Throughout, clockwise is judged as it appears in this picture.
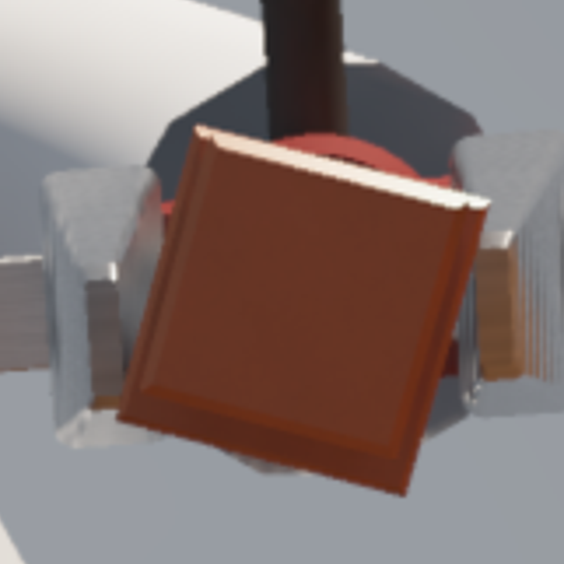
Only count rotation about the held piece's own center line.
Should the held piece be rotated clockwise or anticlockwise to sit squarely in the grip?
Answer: anticlockwise
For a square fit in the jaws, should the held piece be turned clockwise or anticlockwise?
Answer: anticlockwise
